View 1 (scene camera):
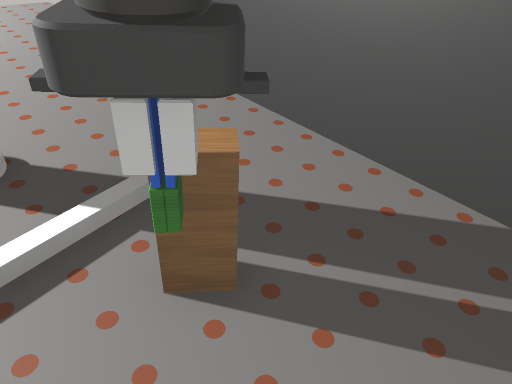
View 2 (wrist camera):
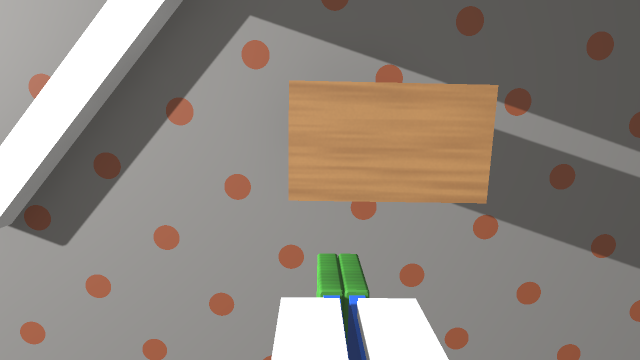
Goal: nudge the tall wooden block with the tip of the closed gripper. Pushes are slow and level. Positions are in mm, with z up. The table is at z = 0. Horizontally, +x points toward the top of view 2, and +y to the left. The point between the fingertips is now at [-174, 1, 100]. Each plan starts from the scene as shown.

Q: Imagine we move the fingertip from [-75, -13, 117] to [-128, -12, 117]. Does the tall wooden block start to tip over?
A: Yes

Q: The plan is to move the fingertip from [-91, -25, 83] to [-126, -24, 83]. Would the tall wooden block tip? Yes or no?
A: Yes

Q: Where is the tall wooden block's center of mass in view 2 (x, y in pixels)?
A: [362, 130]

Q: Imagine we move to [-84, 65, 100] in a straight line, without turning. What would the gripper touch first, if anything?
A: The tall wooden block

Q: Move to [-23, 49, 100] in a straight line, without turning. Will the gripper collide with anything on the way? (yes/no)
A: yes
